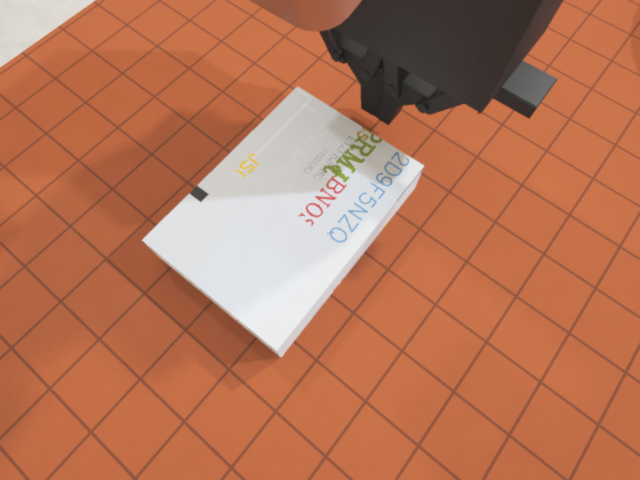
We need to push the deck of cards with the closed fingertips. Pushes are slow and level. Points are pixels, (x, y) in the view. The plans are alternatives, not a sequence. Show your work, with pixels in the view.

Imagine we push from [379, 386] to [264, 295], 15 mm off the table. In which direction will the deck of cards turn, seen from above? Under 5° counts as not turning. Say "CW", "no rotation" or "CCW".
Center of mass: [289, 212]
Looking along the push, its line passes 34 mm left of the center of mass.
Pushing on the left turns it clockwise.
Answer: CW

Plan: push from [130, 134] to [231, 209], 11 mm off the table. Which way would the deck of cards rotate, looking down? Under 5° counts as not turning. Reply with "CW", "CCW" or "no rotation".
Center of mass: [289, 212]
Looking along the push, its line passes 15 mm right of the center of mass.
Pushing on the right turns it counterclockwise.
Answer: CCW

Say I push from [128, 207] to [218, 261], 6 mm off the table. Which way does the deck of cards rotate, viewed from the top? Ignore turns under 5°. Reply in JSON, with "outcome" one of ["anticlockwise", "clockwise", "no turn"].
Center of mass: [289, 212]
Looking along the push, its line passes 32 mm right of the center of mass.
Pushing on the right turns it counterclockwise.
Answer: {"outcome": "anticlockwise"}
